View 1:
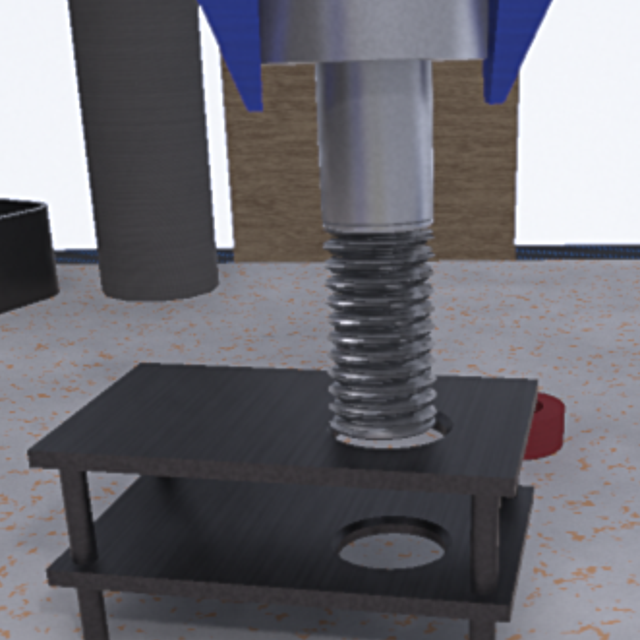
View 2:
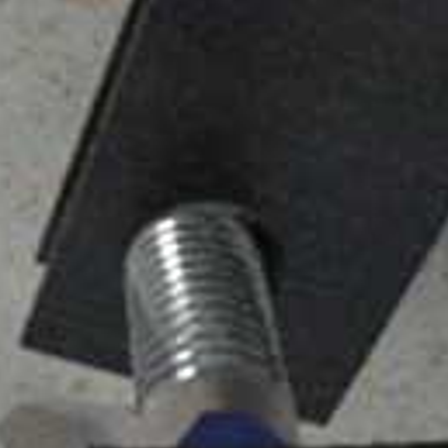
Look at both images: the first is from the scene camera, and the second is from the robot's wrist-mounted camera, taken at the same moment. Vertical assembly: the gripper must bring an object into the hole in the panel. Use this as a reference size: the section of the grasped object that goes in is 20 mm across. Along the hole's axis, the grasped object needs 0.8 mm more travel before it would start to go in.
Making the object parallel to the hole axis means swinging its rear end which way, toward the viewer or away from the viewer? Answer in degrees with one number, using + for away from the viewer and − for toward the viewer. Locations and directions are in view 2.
0

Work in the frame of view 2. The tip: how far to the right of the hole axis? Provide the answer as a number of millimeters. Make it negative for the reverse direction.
-2.2

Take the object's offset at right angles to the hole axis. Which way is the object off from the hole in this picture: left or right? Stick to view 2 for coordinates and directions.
left

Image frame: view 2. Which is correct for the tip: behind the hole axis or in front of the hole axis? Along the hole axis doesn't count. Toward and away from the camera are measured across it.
In front

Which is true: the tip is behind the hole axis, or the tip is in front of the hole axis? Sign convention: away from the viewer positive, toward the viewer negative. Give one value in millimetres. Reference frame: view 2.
-1.7
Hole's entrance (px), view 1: [389, 424]
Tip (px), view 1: [383, 425]
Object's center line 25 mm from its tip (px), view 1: [379, 290]
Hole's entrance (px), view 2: [206, 266]
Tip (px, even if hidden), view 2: [191, 261]
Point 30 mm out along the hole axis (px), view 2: [213, 398]
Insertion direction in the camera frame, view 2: [-0.01, -0.37, 0.93]
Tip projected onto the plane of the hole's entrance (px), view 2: [191, 258]
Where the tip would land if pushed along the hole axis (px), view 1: [383, 429]
